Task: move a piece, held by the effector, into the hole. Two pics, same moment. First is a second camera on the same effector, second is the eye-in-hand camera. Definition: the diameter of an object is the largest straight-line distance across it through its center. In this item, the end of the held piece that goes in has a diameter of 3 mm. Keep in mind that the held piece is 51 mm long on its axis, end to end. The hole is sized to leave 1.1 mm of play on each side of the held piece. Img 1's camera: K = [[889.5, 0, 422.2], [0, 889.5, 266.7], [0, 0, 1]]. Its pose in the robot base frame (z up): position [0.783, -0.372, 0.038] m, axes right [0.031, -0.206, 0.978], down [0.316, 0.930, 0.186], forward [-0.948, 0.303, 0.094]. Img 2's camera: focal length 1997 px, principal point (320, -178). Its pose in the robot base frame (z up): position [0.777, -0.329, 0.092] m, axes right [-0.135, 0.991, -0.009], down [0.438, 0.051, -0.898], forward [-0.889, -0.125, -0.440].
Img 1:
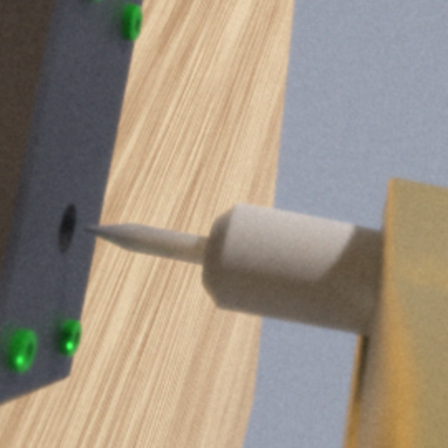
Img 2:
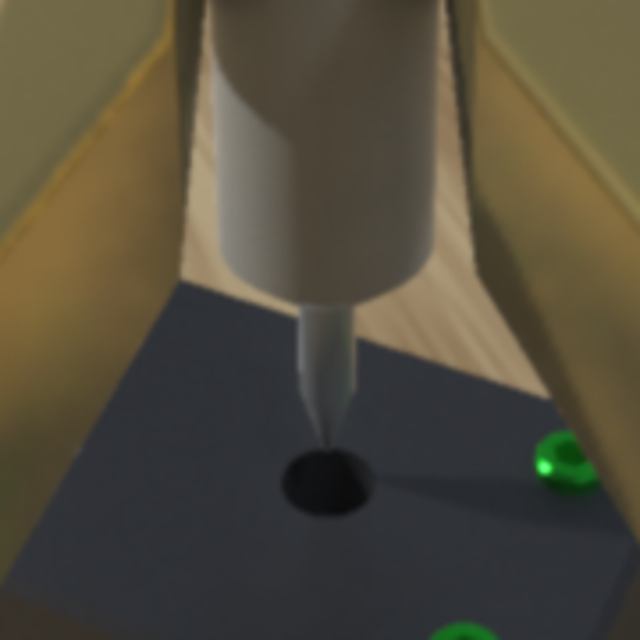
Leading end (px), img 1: (86, 228)
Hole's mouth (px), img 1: (67, 229)
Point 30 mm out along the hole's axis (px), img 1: (356, 283)
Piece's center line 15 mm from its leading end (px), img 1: (230, 255)
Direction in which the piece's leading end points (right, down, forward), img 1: [-0.98, -0.19, -0.10]
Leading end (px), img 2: (327, 449)
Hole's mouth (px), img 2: (328, 482)
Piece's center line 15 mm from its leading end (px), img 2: (326, 231)
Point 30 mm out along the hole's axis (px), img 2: (323, 21)
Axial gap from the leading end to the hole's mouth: 1.6 mm
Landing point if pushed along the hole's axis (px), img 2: (327, 470)
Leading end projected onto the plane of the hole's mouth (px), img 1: (70, 225)

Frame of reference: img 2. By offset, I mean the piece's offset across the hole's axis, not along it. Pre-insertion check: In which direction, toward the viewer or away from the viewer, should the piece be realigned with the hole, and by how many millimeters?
Toward the viewer, 0.9 mm

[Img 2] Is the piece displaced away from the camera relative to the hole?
Yes

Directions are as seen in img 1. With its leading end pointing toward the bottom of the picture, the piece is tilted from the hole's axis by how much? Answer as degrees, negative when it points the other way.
-0.1
